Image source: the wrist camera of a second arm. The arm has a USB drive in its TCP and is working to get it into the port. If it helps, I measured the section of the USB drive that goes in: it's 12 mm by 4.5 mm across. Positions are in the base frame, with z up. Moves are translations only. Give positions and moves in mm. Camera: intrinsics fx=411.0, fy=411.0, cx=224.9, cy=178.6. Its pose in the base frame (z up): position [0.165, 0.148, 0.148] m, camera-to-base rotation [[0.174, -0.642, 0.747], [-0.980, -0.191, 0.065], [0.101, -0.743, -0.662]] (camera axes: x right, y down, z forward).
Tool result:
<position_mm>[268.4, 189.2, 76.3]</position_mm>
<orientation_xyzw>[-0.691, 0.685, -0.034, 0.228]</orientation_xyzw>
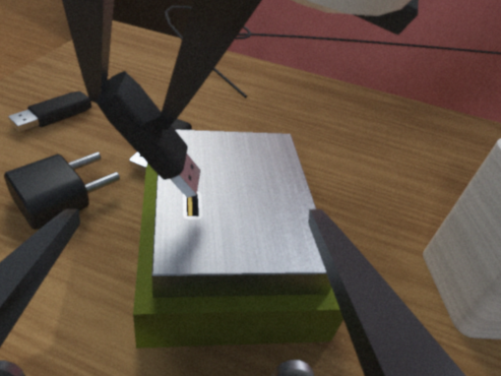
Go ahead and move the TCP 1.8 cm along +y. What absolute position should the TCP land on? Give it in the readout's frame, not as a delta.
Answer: [268.4, 207.2, 76.3]
